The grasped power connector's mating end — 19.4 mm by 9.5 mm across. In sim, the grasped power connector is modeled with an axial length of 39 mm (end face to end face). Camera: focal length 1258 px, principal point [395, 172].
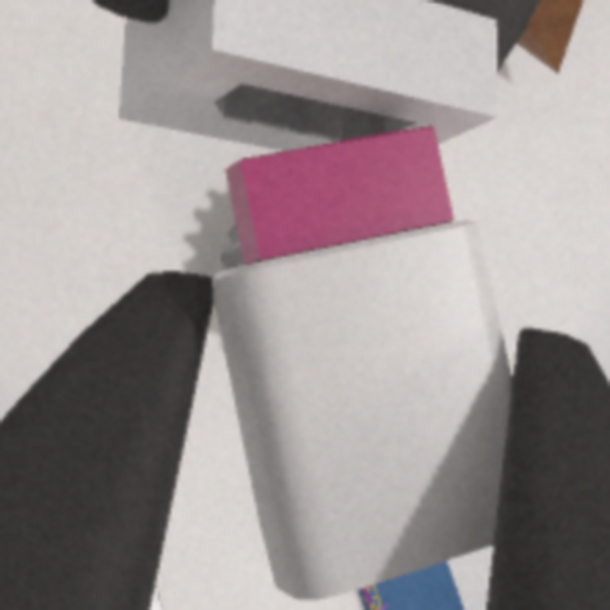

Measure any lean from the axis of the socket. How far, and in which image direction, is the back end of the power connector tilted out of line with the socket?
13° to the right
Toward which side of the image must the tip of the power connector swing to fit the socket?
Right
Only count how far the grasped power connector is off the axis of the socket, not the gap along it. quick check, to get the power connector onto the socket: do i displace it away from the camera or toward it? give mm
away from the camera, 3 mm
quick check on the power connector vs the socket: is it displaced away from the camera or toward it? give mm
toward the camera, 3 mm
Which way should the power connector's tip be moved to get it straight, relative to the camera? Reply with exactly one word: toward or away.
away
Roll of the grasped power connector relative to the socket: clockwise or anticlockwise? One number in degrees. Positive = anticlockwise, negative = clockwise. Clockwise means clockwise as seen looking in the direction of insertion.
13
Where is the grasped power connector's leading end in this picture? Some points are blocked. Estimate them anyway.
[323, 149]
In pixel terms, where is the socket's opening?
[308, 118]
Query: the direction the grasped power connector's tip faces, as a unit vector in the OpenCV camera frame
[-0.21, -0.98, 0.07]
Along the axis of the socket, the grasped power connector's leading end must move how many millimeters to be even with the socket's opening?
4 mm
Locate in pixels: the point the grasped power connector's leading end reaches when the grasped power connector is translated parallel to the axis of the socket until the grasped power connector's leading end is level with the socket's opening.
[324, 107]
